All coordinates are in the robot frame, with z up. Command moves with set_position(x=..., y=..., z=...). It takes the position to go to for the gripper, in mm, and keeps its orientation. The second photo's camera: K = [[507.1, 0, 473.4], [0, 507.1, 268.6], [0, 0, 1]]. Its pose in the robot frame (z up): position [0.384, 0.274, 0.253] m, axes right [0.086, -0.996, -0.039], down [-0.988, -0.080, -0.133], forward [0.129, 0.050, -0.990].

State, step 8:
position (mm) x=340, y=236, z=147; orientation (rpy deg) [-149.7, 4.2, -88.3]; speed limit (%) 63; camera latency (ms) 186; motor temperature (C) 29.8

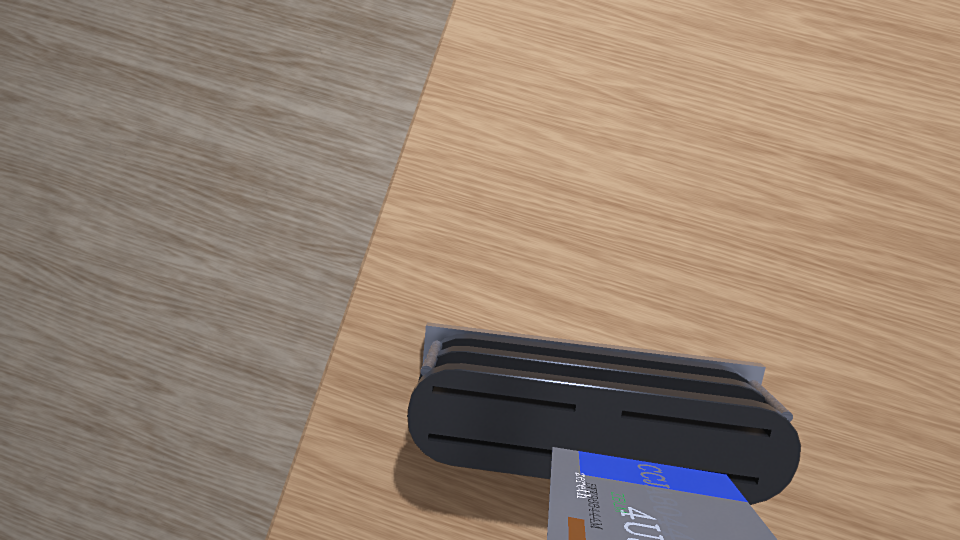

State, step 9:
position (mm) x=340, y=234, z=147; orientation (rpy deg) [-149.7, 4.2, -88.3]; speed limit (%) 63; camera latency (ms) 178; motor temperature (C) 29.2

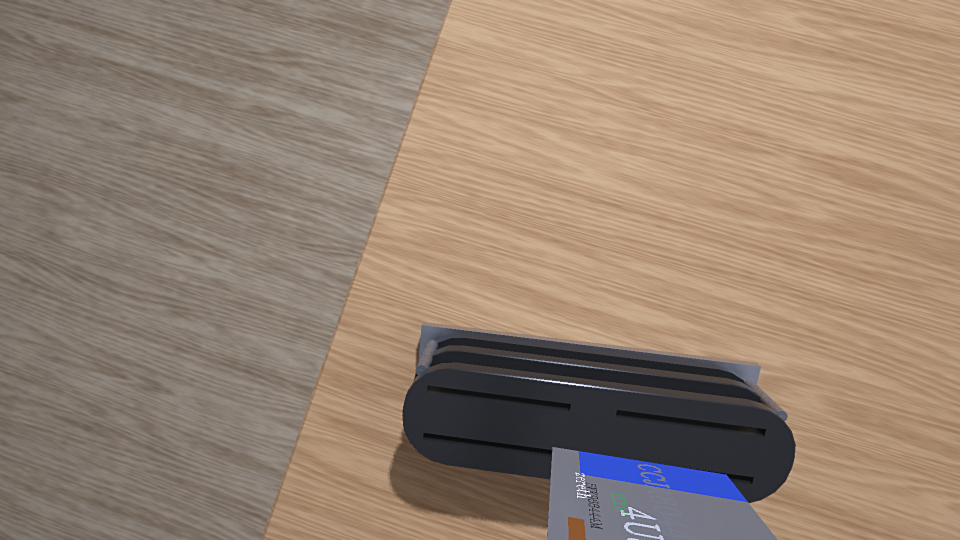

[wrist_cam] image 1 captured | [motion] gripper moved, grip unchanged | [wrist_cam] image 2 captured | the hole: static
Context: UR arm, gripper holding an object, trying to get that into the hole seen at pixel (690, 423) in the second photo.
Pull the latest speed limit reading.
63%

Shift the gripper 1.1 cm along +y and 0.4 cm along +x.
set_position(x=344, y=245, z=147)

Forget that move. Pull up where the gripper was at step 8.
x=340, y=236, z=147

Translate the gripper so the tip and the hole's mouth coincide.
set_position(x=350, y=206, z=116)
